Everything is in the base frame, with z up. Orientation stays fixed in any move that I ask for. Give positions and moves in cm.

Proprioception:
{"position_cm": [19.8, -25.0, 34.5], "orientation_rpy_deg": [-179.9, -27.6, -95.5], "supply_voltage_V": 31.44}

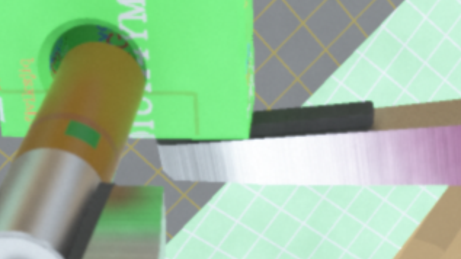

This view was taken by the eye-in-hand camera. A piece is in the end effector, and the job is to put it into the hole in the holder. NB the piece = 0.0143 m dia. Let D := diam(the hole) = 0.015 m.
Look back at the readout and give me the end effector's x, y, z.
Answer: [19.8, -25.0, 34.5]
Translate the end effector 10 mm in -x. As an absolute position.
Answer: [18.8, -25.0, 34.5]
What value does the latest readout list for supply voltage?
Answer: 31.44 V
